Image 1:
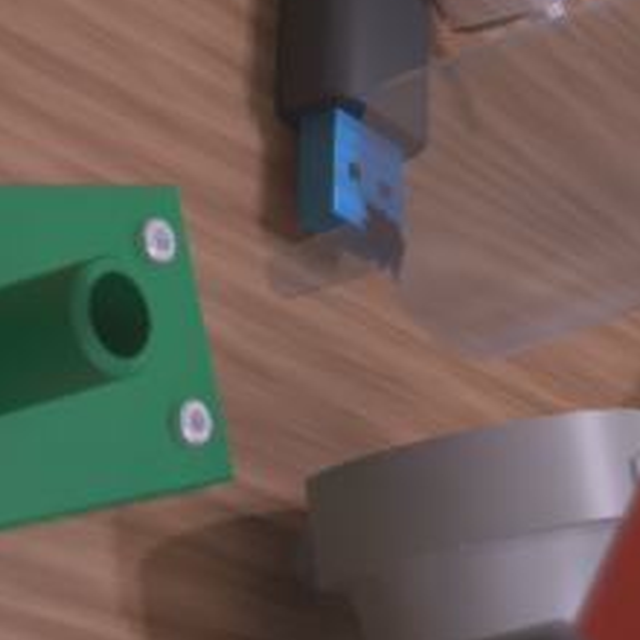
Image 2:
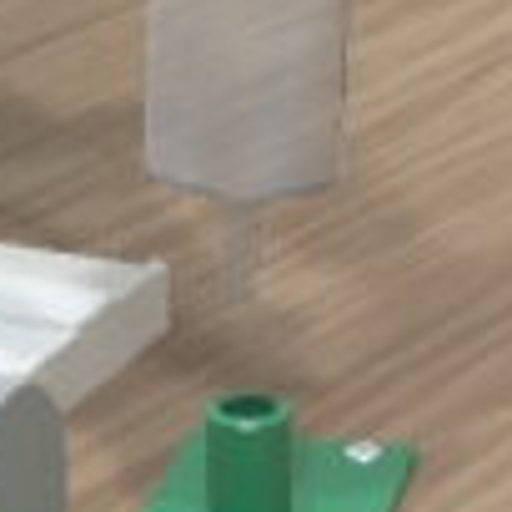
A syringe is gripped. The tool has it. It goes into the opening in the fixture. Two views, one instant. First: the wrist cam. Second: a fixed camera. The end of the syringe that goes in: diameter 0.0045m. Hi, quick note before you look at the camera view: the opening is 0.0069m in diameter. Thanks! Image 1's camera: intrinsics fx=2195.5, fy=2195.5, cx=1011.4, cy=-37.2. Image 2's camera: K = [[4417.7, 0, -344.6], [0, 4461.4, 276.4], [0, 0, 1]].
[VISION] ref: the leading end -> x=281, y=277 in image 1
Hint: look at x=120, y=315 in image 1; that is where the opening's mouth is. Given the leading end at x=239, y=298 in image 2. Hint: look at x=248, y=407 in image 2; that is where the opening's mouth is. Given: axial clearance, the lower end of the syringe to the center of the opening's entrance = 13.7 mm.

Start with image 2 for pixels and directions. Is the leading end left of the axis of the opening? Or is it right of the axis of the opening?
left
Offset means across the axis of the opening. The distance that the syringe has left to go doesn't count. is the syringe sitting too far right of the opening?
no
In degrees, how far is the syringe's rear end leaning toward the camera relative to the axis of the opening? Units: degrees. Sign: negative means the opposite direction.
-2
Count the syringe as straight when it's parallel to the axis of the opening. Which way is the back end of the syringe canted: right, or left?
It's canted right.
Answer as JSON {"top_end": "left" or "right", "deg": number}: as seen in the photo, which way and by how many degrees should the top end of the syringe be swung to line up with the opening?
{"top_end": "left", "deg": 3}
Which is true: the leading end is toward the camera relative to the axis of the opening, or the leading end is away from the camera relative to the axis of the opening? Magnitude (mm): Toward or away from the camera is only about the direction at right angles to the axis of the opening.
toward, 0.9 mm
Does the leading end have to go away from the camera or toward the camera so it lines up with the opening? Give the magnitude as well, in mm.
away, 0.9 mm
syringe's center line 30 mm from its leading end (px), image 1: x=623, y=154
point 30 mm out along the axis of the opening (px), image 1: x=460, y=210
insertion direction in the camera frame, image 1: [-0.93, 0.29, 0.24]
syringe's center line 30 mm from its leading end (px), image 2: x=248, y=40
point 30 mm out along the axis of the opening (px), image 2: x=245, y=157
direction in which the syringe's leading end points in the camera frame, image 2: [0.01, 0.94, 0.34]
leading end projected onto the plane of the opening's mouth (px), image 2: x=240, y=410
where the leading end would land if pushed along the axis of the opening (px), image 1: x=130, y=323
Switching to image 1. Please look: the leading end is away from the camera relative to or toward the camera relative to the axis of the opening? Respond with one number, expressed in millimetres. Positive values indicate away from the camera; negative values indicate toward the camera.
0.9
